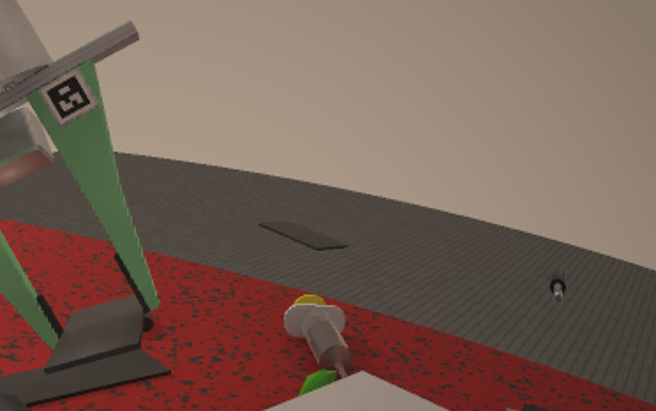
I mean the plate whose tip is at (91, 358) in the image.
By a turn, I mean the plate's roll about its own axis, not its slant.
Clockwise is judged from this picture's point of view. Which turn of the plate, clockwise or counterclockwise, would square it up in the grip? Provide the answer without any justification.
Counterclockwise

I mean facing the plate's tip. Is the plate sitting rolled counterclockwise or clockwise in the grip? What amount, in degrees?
Clockwise, 12.0°

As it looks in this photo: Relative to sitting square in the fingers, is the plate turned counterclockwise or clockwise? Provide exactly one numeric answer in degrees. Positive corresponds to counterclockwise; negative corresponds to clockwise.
-12.0

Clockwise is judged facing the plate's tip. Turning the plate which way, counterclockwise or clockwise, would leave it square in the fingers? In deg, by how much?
Counterclockwise, 12.0°
